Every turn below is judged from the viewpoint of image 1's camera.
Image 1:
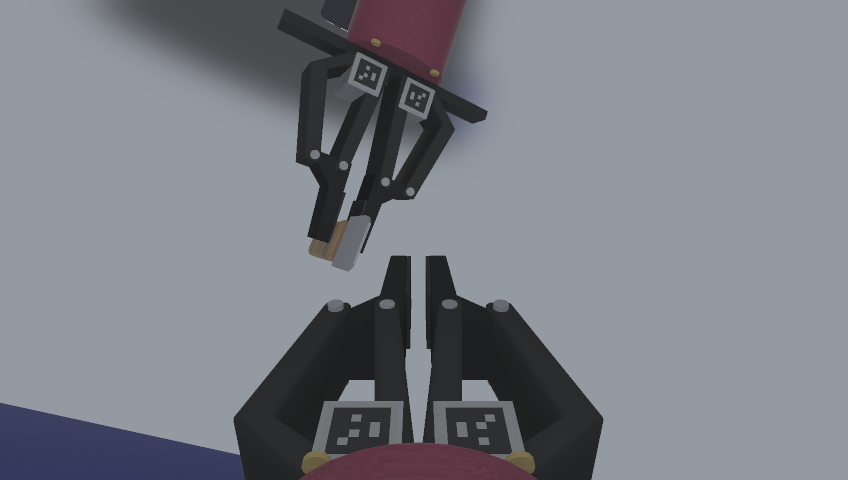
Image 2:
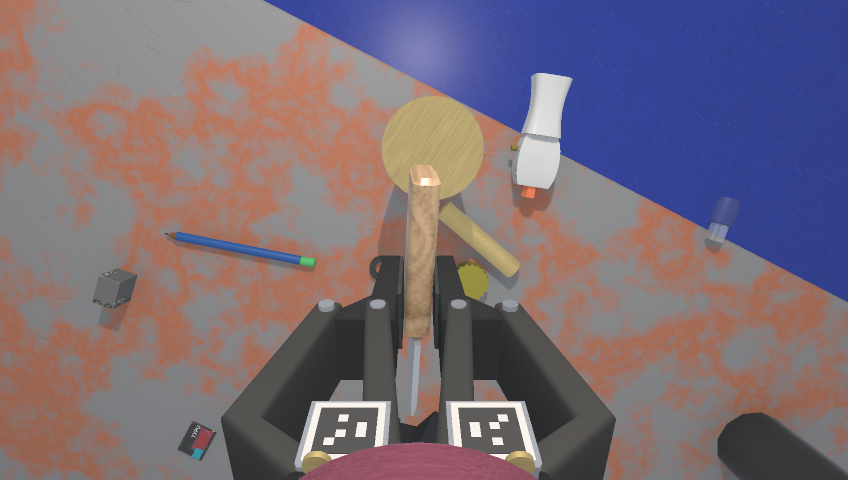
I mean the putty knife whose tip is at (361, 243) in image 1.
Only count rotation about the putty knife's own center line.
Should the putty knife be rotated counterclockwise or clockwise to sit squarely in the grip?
Counterclockwise
